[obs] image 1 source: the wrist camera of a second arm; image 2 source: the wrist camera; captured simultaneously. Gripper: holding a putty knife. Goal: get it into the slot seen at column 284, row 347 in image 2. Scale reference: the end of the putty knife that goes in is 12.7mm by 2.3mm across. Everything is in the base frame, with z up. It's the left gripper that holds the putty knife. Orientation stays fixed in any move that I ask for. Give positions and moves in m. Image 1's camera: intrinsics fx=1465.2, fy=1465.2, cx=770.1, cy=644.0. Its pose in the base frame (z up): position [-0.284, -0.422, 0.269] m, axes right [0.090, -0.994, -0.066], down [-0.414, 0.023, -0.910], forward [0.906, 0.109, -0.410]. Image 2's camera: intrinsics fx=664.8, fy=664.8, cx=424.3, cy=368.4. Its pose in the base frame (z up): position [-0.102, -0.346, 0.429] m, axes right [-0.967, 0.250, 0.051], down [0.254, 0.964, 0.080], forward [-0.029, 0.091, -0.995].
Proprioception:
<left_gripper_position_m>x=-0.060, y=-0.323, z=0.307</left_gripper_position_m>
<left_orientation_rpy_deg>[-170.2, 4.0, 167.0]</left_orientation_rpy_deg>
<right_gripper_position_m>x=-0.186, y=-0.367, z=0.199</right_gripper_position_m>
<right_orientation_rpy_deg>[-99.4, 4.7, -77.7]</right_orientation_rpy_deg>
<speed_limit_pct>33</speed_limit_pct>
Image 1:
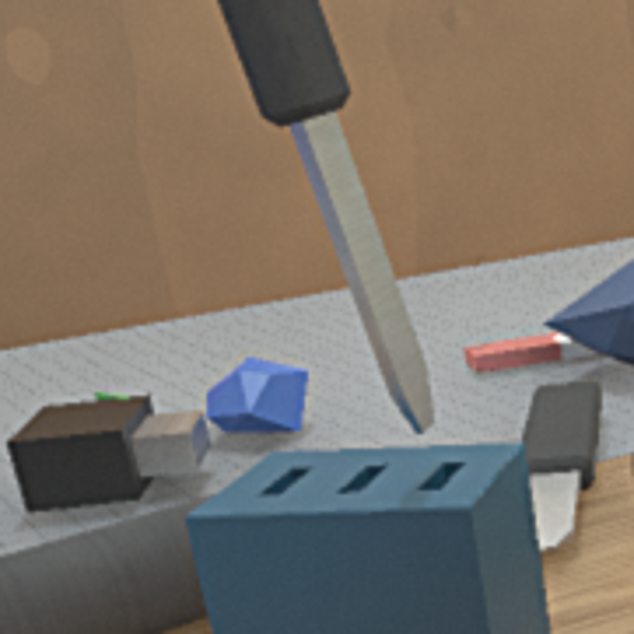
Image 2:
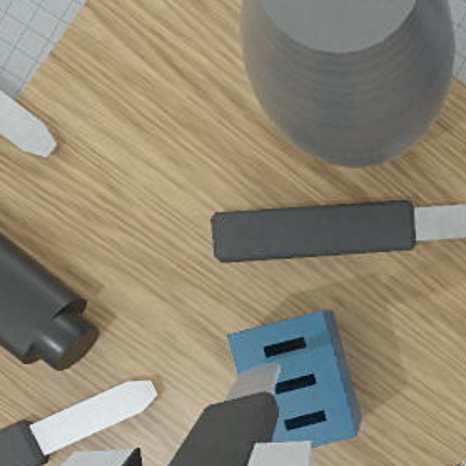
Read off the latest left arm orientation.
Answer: [-170.2, 4.0, 167.0]
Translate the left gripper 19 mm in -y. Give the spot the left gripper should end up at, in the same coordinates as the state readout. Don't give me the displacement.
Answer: x=-0.060, y=-0.342, z=0.307
